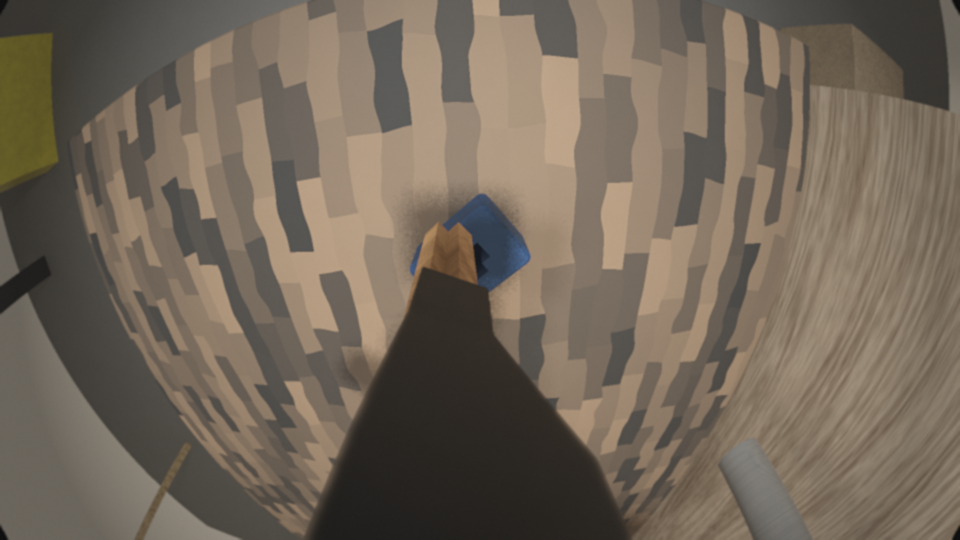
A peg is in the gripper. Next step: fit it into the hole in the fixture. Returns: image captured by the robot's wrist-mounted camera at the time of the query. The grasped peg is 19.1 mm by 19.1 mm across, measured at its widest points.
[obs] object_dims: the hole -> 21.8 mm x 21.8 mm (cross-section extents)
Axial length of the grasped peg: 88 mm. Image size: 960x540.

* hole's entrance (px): [467, 262]
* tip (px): [448, 243]
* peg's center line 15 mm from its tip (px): [447, 257]
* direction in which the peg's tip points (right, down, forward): [-0.06, -0.41, 0.91]
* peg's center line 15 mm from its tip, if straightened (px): [445, 258]
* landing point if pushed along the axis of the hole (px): [451, 223]
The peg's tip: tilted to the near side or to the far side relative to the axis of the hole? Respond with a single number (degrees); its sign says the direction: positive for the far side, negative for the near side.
+2
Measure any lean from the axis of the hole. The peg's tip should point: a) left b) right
b
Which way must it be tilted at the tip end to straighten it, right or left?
right
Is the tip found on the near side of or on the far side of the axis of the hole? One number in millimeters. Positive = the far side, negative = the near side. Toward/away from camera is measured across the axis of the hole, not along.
-20
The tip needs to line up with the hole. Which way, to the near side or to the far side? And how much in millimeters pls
20 mm to the far side
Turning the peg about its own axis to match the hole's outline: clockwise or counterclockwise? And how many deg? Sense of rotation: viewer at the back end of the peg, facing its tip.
2° clockwise
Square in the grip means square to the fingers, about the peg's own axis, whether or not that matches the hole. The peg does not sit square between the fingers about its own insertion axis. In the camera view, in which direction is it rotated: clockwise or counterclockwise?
Clockwise
